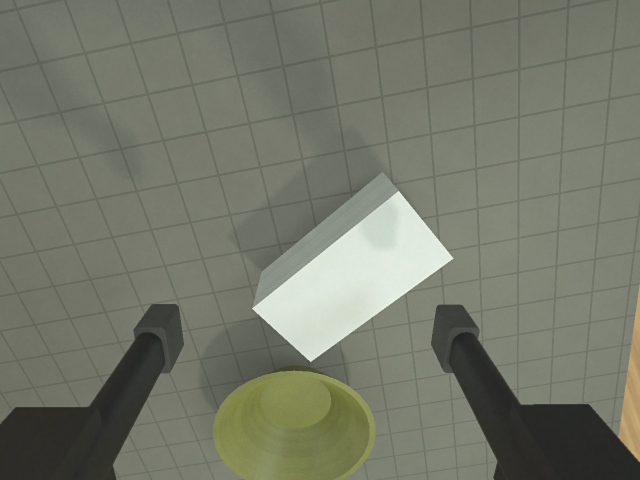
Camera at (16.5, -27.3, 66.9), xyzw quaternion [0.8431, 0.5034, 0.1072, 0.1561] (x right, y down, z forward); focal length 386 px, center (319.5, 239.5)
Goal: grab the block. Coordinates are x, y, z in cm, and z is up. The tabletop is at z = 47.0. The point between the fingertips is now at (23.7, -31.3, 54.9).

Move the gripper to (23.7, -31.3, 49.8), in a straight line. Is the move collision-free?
No

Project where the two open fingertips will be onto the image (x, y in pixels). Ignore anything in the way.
(214, 265) and (402, 266)

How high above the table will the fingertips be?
2.8 cm

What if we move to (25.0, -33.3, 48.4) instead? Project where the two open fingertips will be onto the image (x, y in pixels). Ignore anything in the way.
(203, 289) and (373, 289)

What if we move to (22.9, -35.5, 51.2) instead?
(122, 303) and (321, 303)

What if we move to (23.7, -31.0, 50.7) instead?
(215, 270) and (412, 271)

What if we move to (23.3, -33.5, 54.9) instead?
(126, 341) and (374, 341)

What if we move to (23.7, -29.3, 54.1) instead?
(234, 290) and (476, 290)

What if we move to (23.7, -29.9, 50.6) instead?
(235, 259) and (433, 260)

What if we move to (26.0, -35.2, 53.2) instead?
(152, 378) and (361, 378)

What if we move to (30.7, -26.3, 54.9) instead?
(386, 404) and (608, 403)
